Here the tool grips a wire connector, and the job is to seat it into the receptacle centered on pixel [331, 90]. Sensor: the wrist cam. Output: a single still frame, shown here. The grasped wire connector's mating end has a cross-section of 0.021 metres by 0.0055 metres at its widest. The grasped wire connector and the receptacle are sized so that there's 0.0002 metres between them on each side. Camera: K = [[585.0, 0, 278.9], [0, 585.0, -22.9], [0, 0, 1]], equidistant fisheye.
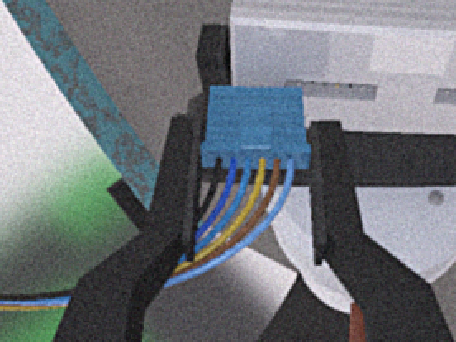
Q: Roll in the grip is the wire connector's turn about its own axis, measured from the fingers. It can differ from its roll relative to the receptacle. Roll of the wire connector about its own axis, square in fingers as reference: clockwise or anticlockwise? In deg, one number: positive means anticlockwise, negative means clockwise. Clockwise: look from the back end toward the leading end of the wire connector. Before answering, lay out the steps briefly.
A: Across its leading end, its midline runs from (210, 92) to (301, 94)
Square in the fingers, that would run from (210, 92) to (301, 94)
So it's rolled about 0°
Answer: 0
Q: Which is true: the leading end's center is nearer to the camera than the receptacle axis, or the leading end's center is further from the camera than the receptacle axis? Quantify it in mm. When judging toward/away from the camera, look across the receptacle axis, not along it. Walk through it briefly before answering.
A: Leading end at (256, 93), receptacle at (331, 90)
Gap along the axis ≈ 1.9 mm
Pushed straight in, it lands at (257, 87)
Its miss has a component of 2.0 px further from the camera
Scale that way ≈ 2.8 px/mm
Offset = 2.0 / 2.8 = 0.7 mm
Answer: 0.7 mm further
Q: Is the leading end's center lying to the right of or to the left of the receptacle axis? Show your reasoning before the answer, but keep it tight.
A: Leading end at (256, 93), receptacle at (331, 90)
Gap along the axis ≈ 1.9 mm
Pushed straight in, it lands at (257, 87)
Its miss has a component of 74.0 px to the left
Scale that way ≈ 4.31 px/mm
Offset = 74.0 / 4.31 = 17.2 mm
Answer: Left
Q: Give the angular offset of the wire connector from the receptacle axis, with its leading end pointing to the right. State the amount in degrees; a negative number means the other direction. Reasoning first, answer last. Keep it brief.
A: Leading end at (256, 93)
10 mm back along its center line: (255, 126)
If it were straight, that would be at (251, 128)
The difference has a component of 4.0 px to the right
At about 4.56 px/mm, that's 4.0 / 4.56 = 0.9 mm
Its back end leans asin(0.9 / 10) = 5° that way, so its leading end points to the left
Answer: -5
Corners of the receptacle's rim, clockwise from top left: (285, 79), (378, 85), (374, 101), (284, 95)
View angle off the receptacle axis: 49°
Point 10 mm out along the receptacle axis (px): (330, 124)
